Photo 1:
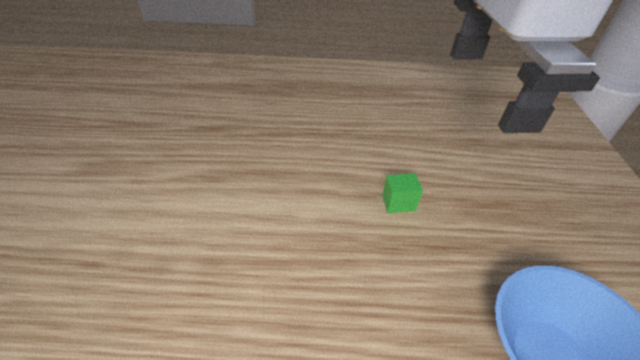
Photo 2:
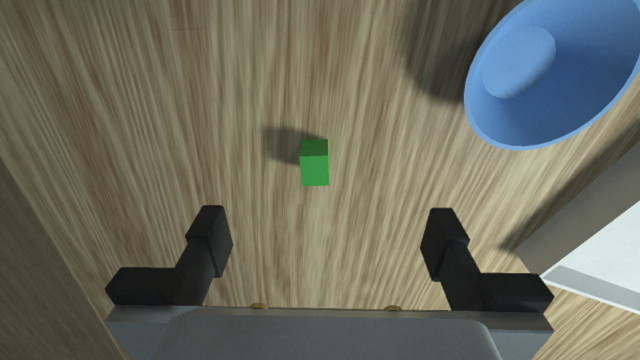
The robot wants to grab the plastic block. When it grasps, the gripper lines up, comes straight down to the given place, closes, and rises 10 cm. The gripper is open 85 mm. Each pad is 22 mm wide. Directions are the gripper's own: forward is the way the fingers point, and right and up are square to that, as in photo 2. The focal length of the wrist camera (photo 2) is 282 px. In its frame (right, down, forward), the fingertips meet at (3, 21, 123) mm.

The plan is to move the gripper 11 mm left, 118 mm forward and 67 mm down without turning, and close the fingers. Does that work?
No

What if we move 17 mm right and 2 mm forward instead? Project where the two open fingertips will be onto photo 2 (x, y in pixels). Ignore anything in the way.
(268, 224) and (461, 226)

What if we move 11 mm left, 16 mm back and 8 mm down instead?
(194, 268) and (403, 271)

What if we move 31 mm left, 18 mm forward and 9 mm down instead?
(183, 214) and (349, 216)

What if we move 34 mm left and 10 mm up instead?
(145, 207) and (347, 210)
